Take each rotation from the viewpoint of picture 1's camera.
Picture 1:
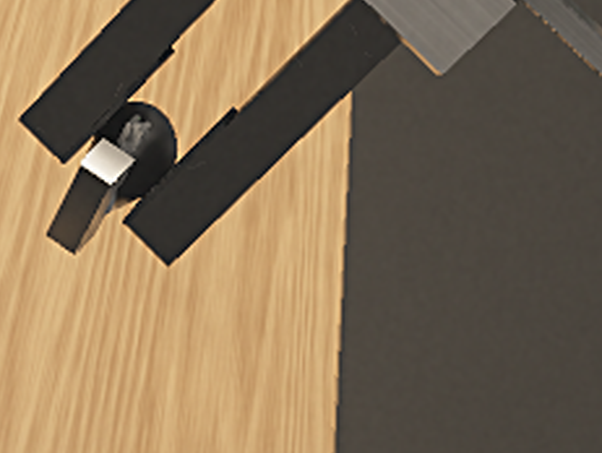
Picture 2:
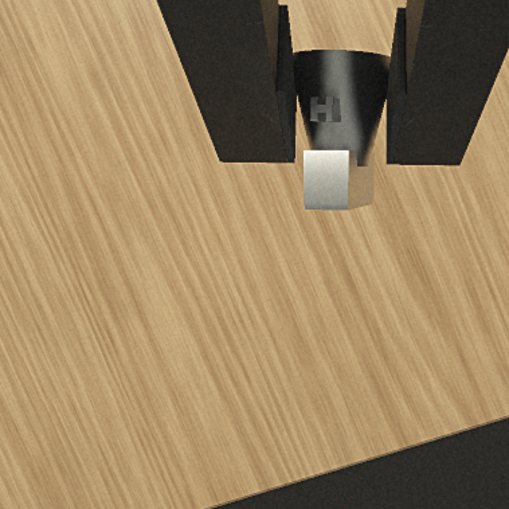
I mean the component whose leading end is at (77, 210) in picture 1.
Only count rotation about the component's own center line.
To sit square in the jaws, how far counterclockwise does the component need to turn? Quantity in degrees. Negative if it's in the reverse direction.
-13.4

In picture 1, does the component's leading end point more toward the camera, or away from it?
toward

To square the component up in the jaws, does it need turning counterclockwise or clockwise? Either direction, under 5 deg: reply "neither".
clockwise
